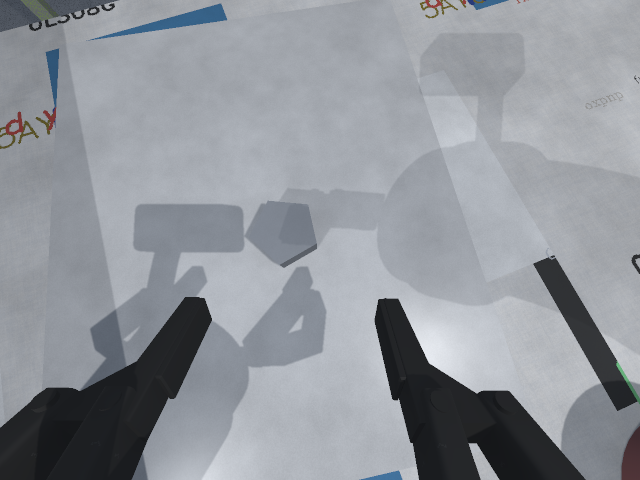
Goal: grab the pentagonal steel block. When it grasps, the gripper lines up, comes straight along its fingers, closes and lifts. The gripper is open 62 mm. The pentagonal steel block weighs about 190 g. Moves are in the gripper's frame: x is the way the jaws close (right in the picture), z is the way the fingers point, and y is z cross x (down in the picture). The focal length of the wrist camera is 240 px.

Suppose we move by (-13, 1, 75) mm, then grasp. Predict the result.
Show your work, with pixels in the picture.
Open fingertips: (235, 217) and (332, 217)
Their height above the table: 22 mm
Way in: clear.
The fingers overlap it by 1 mm from their tips.
They meet a corner or a slope.
That's too steep for friction to hold.
Answer: It slips out as the fingers close.
